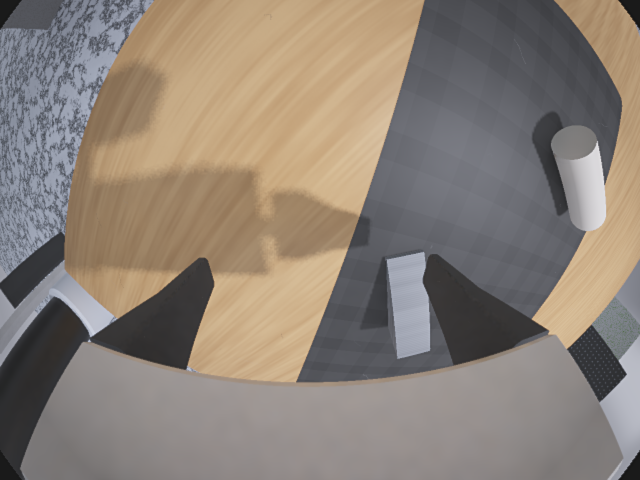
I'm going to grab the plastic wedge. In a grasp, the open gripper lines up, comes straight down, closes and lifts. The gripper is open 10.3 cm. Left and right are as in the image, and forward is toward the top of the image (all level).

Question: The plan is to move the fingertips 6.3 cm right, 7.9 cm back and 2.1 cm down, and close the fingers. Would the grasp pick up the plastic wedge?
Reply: Yes.

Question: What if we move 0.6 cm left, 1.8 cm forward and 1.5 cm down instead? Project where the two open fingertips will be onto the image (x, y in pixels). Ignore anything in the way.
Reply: (203, 225) and (409, 221)
